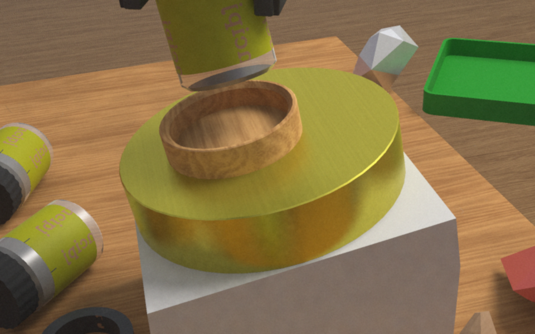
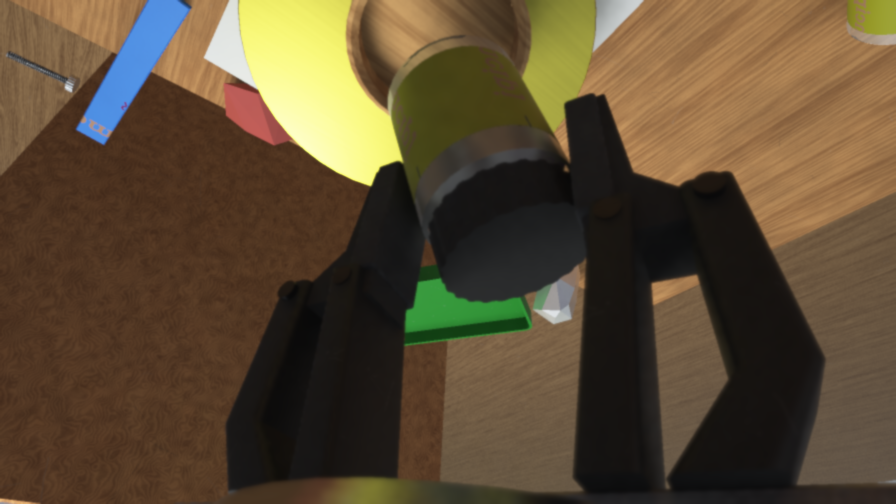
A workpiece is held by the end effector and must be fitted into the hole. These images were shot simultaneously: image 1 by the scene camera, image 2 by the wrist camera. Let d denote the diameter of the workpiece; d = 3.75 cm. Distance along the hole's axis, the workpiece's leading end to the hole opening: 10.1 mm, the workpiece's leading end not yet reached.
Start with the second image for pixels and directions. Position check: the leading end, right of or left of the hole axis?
Right
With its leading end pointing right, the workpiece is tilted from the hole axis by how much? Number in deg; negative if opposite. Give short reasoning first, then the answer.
Leading end at (451, 93)
50 mm back along its center line: (507, 227)
If it were straight, that would be at (464, 206)
The difference has a component of 42.5 px right
At about 4.58 px/mm, that's 42.5 / 4.58 = 9.3 mm
Its back end leans asin(9.3 / 50) = 11° that way, so its leading end points left
Answer: -11
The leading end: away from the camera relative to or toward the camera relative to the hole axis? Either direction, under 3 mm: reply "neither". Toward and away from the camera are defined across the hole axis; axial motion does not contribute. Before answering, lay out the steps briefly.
The second image: leading end at (451, 93), hole at (439, 49)
The first image: leading end at (230, 77), hole at (227, 112)
Let g be the gap along the axis, d the offset away from the second image's camera, and s the offset to the right in the second image
s ≈ 2.1 mm
In the second image it looks 11.9 mm out along the axis: 0.38 g + 0.93 d - 0.02 s = 11.9
In the first image it looks 12.6 mm out along the axis: 0.89 g + 0.33 d + 0.31 s = 12.6
Solving: g = 10.2 mm, d = 8.7 mm
Answer: Away
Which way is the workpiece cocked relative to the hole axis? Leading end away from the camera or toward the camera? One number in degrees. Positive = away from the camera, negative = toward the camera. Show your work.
Leading end at (451, 93)
50 mm back along its center line: (507, 227)
If it were straight, that would be at (464, 206)
The difference has a component of 30.5 px away from the camera
At about 3.42 px/mm, that's 30.5 / 3.42 = 8.9 mm
Its back end leans asin(8.9 / 50) = 10° that way, so its leading end points toward the camera
Answer: -10
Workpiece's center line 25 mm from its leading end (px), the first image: (212, 12)
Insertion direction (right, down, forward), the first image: [0.20, 0.83, 0.53]
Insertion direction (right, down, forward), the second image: [-0.06, -0.71, 0.71]
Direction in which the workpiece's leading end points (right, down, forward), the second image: [-0.26, -0.79, 0.56]
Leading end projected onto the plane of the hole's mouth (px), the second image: (449, 77)
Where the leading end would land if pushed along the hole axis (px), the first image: (235, 100)
